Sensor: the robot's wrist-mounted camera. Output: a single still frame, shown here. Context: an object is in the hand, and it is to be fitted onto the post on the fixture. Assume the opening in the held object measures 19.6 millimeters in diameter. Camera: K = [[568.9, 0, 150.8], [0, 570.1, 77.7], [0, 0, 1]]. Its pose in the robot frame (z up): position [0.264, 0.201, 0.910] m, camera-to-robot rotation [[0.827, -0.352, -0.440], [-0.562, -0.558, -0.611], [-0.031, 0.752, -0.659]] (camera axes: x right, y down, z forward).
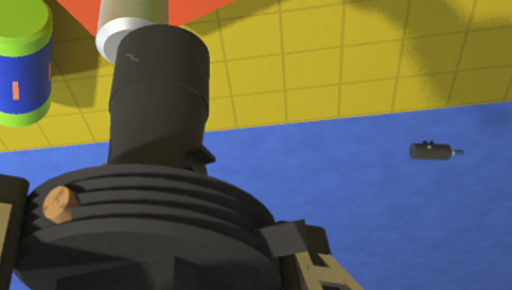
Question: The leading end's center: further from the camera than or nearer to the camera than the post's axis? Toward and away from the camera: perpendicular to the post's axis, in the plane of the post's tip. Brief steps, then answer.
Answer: Leading end at [163, 56], post at [131, 49]
Gap along the axis ≈ 4.0 mm
Pushed straight on, it lands at [163, 44]
Its miss has a component of 6.6 px nearer to the camera
Scale that way ≈ 2.84 px/mm
Offset = 6.6 / 2.84 = 2.3 mm
Answer: Nearer
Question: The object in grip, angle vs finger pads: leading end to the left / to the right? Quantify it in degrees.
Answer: Right, 2 degrees
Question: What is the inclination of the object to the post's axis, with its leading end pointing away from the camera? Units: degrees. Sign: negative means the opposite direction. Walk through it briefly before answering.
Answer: If it were straight, the object would be seen about 47° from end-on
It's seen about 48° from end-on
Its tail end leans 48 - 47 = 1° further from the camera, so its leading end points nearer to the camera
Answer: -1
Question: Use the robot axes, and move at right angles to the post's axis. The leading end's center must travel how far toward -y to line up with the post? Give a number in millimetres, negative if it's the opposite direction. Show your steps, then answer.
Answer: Move to the right ≈ -7.8 mm, along [0.80, -0.59, 0.00]
Move further from the camera ≈ 2.3 mm, along [-0.59, -0.80, 0.00]
y: -7.8 × -0.59 + 2.3 × -0.8 = 2.8 mm
Answer: -2.8
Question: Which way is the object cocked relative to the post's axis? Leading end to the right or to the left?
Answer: Right
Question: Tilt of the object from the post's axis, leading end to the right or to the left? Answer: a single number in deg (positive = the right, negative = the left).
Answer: 3
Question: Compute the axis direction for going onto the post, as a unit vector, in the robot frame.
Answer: [0.00, 0.00, -1.00]
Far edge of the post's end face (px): [131, 68]
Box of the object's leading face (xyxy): [117, 23, 209, 86]
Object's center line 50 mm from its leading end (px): [146, 257]
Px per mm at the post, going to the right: 4.0
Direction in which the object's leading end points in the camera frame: [0.08, -0.76, 0.64]
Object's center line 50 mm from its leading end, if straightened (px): [158, 256]
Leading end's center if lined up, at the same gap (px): [130, 61]
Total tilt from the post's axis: 3 degrees
